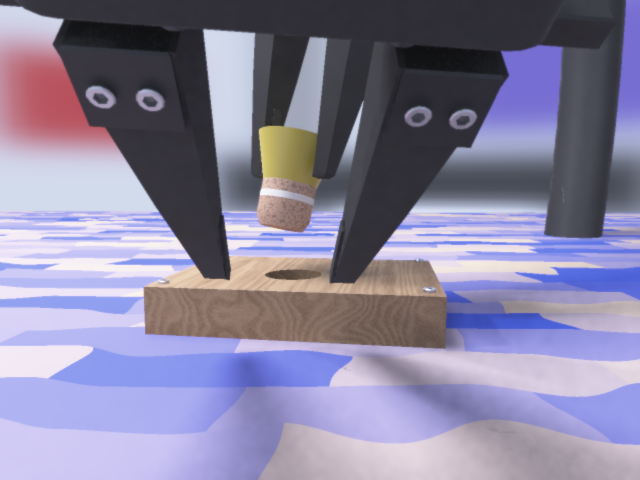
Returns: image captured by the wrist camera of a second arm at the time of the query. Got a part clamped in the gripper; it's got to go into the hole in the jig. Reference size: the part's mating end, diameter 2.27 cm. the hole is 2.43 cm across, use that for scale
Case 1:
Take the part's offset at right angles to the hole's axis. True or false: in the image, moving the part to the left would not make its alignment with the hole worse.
False
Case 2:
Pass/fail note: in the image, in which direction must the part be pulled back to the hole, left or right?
Right
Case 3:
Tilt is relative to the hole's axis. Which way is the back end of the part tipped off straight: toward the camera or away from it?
The back end is tipped away from the camera.
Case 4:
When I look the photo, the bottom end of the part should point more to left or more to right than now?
right
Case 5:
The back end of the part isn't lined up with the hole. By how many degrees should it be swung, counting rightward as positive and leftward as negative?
-11°
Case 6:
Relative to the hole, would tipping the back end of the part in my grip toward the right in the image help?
No
